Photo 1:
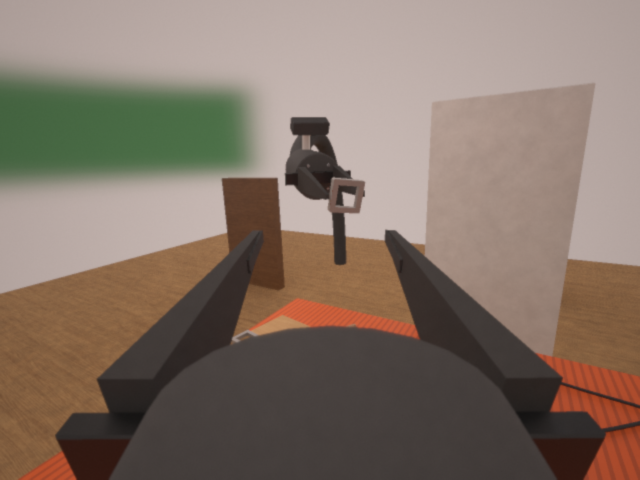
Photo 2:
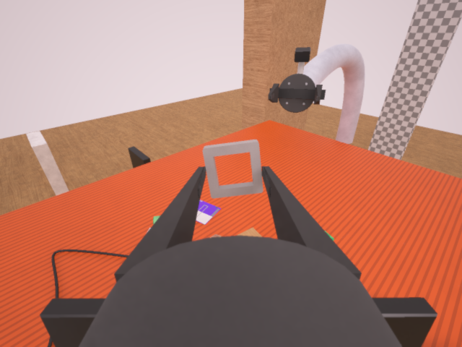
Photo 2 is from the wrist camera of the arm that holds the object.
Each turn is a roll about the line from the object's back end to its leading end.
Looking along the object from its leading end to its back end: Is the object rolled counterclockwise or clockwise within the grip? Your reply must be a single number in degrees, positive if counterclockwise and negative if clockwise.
-7.2

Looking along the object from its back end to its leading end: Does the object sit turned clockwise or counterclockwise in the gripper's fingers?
Counterclockwise

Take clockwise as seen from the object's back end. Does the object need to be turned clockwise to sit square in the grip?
Yes

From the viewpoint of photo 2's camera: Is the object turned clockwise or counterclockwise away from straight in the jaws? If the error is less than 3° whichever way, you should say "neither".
Counterclockwise
